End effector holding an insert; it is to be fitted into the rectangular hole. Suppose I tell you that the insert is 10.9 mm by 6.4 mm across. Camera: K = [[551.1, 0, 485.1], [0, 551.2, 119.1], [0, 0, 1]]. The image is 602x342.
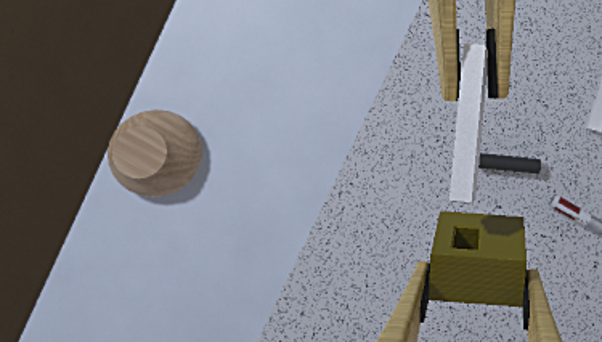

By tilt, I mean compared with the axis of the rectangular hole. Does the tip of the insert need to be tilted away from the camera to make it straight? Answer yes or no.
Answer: yes

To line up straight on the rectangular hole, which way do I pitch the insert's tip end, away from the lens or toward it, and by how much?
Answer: Away from the lens, 24.2°

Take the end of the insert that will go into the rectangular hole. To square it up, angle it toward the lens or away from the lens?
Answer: Away from the lens

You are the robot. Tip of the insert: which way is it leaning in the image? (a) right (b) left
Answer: b

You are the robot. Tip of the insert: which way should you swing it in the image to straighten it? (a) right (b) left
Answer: a

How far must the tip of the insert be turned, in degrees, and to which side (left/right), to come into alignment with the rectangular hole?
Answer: 1.8 degrees, right

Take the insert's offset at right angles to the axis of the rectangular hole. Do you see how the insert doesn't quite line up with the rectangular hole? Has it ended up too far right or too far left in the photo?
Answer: It's ended up too far left.
